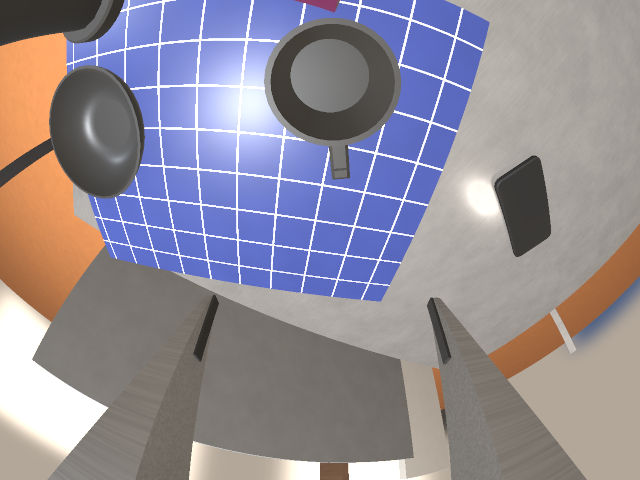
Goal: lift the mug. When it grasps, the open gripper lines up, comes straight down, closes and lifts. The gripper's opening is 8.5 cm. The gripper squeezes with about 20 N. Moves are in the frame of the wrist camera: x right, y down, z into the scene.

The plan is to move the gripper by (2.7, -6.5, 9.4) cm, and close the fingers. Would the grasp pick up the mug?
No.

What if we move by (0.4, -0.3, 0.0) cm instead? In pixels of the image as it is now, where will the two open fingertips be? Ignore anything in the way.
(225, 292) and (436, 293)

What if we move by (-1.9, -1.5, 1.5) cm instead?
(192, 257) and (376, 260)

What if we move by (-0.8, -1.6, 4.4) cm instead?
(233, 253) and (384, 255)

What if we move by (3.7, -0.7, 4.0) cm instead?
(312, 272) and (459, 271)

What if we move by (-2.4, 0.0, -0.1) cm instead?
(167, 295) and (370, 304)

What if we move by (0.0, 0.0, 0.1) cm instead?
(218, 298) and (427, 300)

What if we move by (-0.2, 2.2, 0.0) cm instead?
(218, 347) and (419, 350)

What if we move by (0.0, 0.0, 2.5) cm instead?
(236, 288) and (408, 290)
